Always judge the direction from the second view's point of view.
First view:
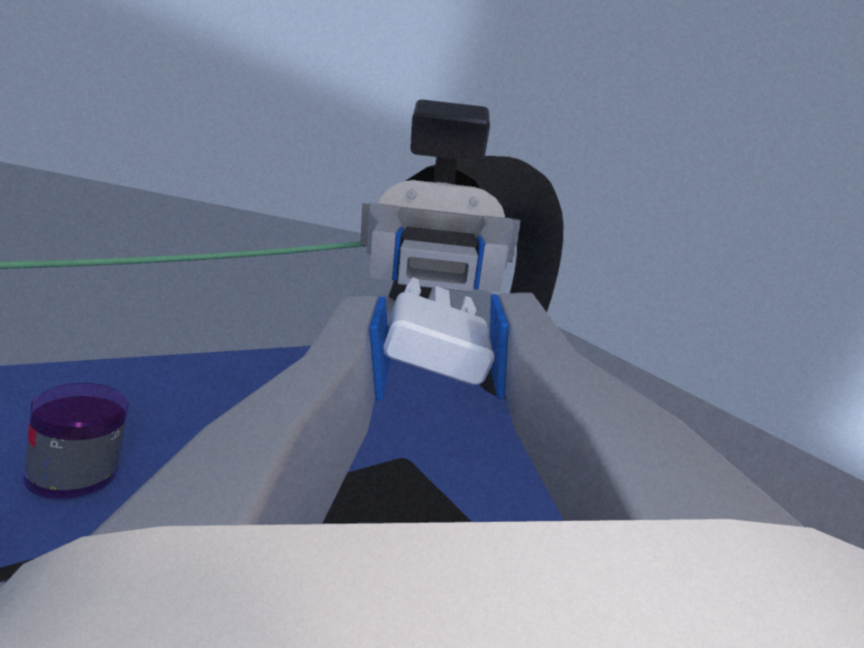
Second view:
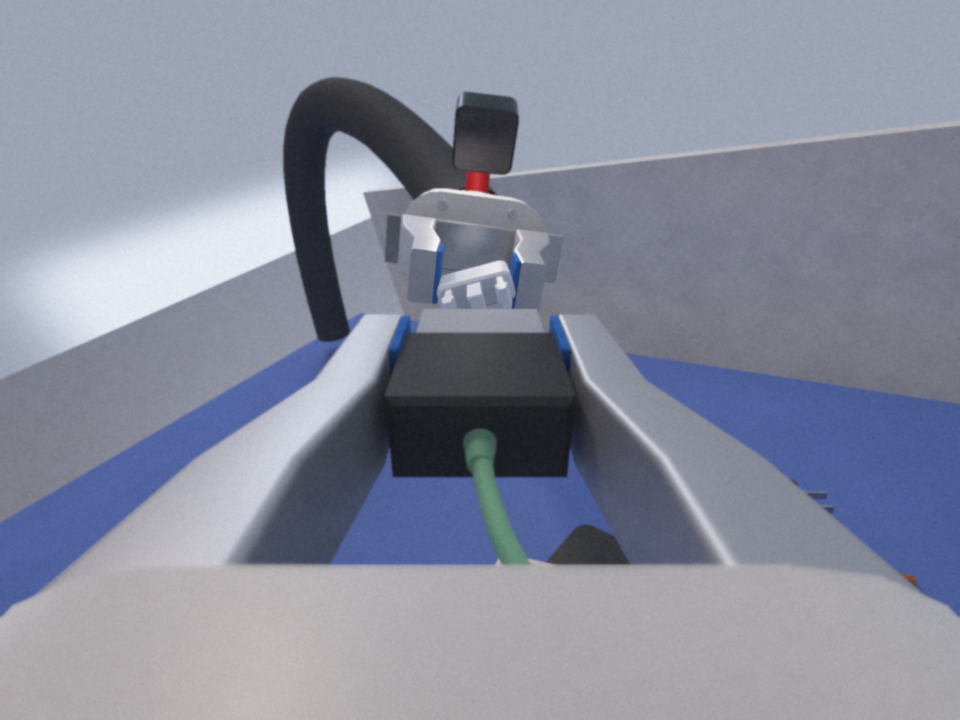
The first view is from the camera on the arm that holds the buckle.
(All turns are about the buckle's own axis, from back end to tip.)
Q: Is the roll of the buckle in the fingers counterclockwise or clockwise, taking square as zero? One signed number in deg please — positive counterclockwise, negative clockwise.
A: 22
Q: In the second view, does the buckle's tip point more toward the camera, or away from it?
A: toward
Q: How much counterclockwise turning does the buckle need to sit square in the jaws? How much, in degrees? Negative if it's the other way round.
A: -22
